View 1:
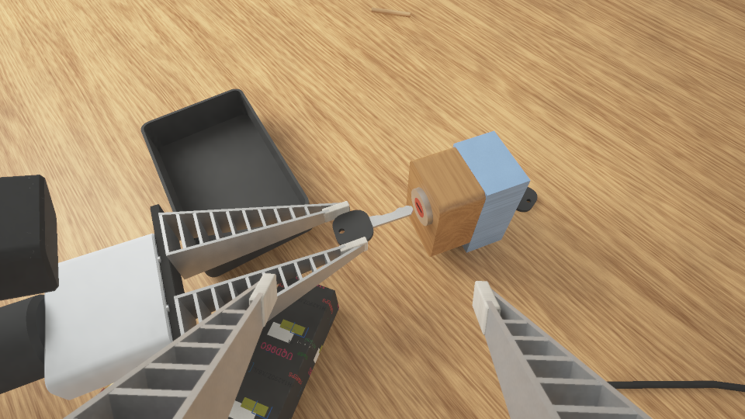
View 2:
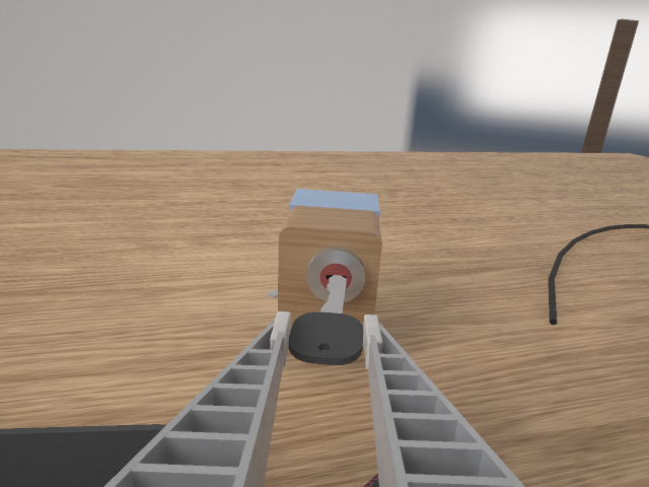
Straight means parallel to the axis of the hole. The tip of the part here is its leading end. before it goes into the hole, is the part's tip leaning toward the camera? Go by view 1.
yes
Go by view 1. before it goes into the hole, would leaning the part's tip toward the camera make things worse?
yes
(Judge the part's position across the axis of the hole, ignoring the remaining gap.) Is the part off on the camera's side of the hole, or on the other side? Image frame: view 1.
the camera's side
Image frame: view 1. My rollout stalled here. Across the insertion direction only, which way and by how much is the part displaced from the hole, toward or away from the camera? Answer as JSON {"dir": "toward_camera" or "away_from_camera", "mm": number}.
{"dir": "toward_camera", "mm": 3.0}
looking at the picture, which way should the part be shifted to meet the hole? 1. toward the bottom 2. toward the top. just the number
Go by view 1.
1
